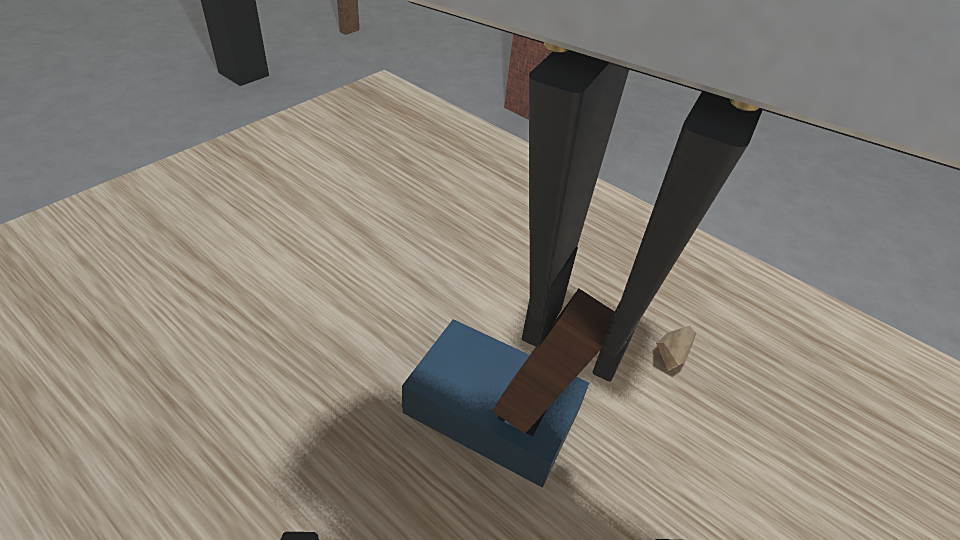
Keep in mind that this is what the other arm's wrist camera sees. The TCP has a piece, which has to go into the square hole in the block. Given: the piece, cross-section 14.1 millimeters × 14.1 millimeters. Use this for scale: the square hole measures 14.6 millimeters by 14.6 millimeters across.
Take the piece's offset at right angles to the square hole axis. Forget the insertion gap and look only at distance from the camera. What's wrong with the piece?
Too close to the camera.
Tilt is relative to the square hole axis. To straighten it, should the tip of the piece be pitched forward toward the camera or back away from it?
The tip should be pitched forward toward the camera.
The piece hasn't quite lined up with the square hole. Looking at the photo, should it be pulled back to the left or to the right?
It should be pulled back to the right.
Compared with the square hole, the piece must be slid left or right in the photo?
Right
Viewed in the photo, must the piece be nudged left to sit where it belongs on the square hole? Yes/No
No
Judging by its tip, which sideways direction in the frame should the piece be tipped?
Right
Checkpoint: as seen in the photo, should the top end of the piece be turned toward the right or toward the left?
left
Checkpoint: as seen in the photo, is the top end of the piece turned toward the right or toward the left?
right
